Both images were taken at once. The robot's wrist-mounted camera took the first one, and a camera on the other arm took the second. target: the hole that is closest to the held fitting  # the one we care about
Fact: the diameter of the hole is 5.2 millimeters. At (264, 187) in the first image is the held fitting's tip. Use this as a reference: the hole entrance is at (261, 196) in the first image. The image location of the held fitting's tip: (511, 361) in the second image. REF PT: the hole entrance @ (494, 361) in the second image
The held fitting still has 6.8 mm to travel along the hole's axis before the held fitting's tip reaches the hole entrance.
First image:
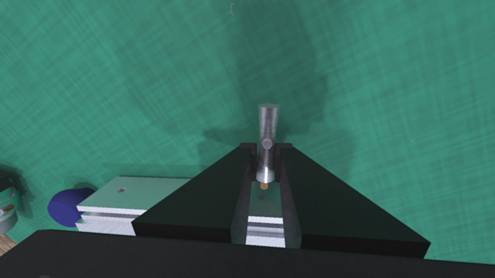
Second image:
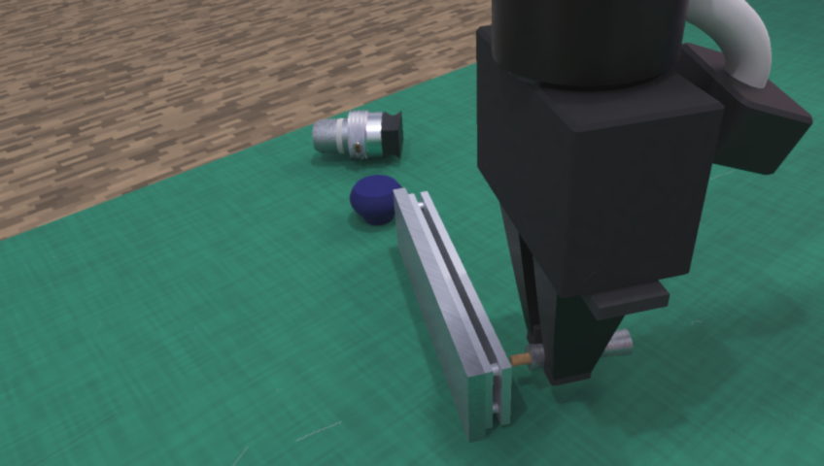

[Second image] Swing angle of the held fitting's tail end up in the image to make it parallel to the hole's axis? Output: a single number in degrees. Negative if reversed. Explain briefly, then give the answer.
Tip at (511, 361)
50 mm back along its center line: (625, 342)
If it were straight, that would be at (622, 337)
The difference has a component of 4.9 px down in the image
At about 2.4 px/mm, that's 4.9 / 2.4 = 2.0 mm
Its tail end leans asin(2.0 / 50) = 2° that way, so its tip points up in the image
Answer: 2
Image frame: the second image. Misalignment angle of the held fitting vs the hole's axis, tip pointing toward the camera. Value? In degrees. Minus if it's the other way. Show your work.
Tip at (511, 361)
50 mm back along its center line: (625, 342)
If it were straight, that would be at (622, 337)
The difference has a component of 1.7 px toward the camera
At about 0.96 px/mm, that's 1.7 / 0.96 = 1.8 mm
Its tail end leans asin(1.8 / 50) = 2° that way, so its tip points away from the camera
Answer: -2
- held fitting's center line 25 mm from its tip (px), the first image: (266, 150)
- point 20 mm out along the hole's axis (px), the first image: (261, 169)
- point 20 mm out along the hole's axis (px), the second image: (540, 351)
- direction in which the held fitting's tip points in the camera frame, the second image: [-0.98, 0.14, -0.10]
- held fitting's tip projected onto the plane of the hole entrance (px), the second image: (495, 364)
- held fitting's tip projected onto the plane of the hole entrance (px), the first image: (264, 196)
